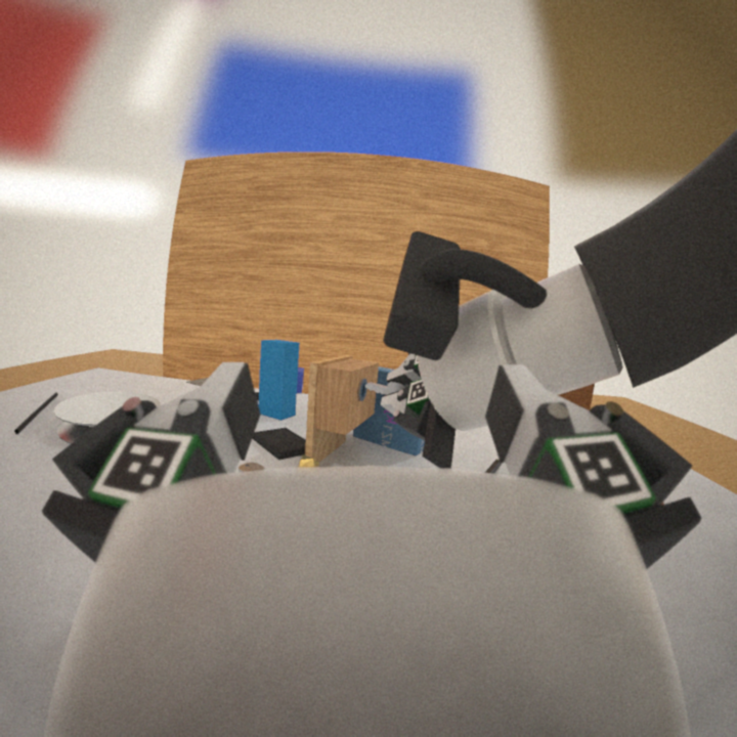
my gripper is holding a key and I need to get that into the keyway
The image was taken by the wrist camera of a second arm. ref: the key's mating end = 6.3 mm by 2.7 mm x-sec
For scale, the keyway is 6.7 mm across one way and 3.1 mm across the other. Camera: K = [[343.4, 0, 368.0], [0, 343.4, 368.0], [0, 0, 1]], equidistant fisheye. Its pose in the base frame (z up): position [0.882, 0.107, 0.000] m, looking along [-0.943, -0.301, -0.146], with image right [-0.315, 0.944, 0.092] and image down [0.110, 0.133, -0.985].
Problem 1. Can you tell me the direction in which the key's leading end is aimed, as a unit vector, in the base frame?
[-0.34, -0.94, 0.02]

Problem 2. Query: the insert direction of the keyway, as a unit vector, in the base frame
[0.00, -1.00, 0.00]

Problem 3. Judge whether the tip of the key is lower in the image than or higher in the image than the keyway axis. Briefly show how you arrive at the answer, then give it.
Leading end at (366, 385), keyway at (363, 389)
Gap along the axis ≈ 10.1 mm
Pushed straight in, it lands at (353, 383)
Its miss has a component of 4.6 px up in the image
Scale that way ≈ 1.26 px/mm
Offset = 4.6 / 1.26 = 3.7 mm
Answer: higher

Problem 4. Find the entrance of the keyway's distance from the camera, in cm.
28.4 cm

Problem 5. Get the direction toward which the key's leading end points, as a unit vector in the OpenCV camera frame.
[-0.78, -0.18, 0.60]

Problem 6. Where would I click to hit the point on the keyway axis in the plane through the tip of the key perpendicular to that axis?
(375, 391)
